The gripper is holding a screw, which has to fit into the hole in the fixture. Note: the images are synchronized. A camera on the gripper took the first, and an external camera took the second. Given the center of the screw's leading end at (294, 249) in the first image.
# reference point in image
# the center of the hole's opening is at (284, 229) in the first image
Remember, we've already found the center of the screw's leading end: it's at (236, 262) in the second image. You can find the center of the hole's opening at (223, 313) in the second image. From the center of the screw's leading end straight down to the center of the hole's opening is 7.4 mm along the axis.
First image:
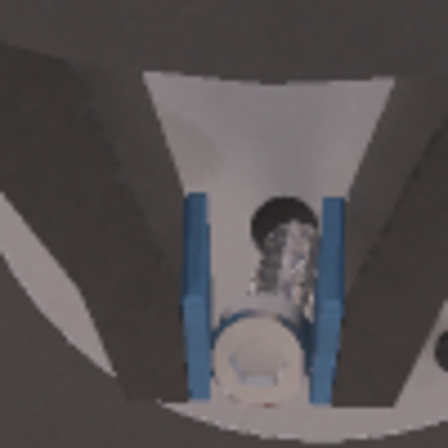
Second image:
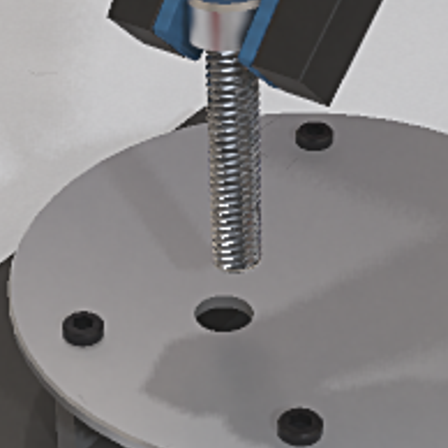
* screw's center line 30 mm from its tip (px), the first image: (260, 354)
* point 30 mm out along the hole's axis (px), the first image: (283, 349)
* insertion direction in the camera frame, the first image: [0.01, -0.57, 0.82]
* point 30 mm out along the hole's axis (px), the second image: (231, 85)
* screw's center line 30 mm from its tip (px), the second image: (231, 5)
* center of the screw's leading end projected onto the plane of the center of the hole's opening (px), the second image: (234, 313)
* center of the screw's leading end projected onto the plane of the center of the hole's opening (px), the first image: (294, 222)

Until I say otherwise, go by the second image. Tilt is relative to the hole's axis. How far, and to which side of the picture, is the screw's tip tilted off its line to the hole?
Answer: 3° to the right

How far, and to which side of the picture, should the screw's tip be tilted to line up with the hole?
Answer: 3° to the left

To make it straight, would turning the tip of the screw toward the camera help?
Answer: No

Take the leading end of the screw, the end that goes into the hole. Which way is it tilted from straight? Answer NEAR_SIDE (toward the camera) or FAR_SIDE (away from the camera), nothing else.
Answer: NEAR_SIDE
